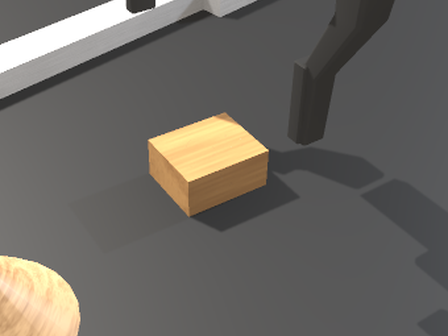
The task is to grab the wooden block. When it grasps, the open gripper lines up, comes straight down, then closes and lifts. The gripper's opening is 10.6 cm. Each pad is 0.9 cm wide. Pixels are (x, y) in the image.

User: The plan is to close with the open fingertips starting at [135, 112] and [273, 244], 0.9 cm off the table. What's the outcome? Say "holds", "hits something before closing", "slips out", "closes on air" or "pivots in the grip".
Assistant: holds
